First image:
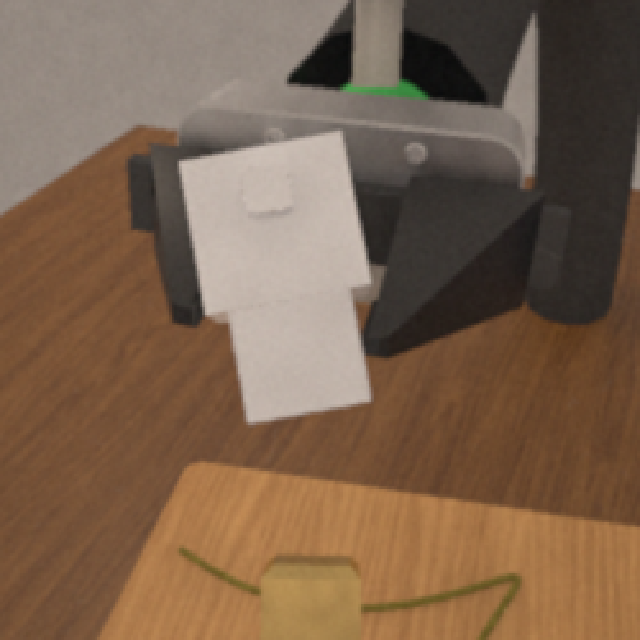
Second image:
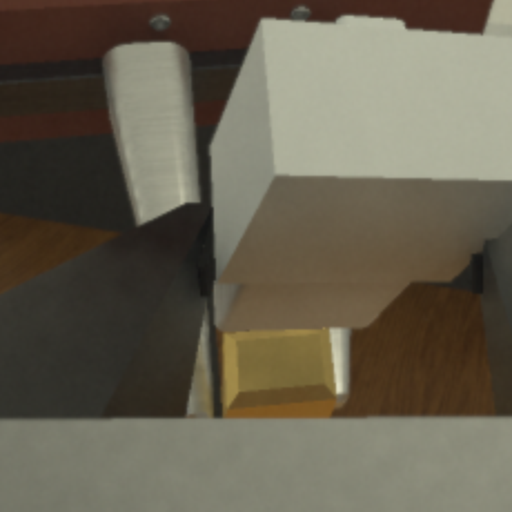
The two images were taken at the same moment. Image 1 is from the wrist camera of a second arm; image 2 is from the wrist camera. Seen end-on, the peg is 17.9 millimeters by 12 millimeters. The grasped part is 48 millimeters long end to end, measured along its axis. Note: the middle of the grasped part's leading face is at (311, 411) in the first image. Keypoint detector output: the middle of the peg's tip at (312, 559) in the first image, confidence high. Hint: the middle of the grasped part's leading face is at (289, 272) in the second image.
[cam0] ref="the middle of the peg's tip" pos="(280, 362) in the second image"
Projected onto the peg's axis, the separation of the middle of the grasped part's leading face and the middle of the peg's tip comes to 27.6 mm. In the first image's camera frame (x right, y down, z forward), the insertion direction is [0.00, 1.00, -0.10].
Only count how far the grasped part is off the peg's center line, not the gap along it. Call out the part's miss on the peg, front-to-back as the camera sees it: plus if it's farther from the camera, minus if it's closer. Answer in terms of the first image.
-4.4 mm

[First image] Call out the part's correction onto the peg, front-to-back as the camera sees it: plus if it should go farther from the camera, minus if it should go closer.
+4.4 mm

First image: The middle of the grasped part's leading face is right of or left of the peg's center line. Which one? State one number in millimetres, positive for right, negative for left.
-0.3

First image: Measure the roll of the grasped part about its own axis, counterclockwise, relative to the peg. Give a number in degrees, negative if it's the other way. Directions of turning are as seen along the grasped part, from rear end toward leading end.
0

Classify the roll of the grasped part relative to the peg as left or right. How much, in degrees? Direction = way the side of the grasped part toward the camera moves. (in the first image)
0°

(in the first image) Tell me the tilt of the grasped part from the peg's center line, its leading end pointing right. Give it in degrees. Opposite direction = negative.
+11

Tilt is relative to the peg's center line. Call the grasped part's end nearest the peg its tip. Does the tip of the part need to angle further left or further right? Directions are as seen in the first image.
Further left

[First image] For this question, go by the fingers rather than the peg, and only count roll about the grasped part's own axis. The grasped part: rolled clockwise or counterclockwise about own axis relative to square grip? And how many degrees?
counterclockwise, 8°

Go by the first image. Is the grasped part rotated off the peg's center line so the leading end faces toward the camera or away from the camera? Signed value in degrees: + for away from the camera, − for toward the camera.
-1
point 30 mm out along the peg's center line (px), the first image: (312, 397)
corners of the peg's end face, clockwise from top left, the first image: (276, 554), (349, 555), (349, 565), (273, 564)
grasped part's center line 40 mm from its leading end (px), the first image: (272, 202)
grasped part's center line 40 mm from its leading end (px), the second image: (381, 137)
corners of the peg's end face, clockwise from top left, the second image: (236, 340), (319, 333), (325, 383), (238, 391)
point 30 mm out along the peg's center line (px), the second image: (292, 297)
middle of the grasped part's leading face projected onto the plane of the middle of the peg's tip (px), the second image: (278, 334)
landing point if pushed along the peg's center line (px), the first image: (310, 565)

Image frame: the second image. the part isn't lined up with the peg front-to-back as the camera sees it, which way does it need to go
forward, toward the camera

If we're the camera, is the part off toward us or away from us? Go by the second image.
away from us
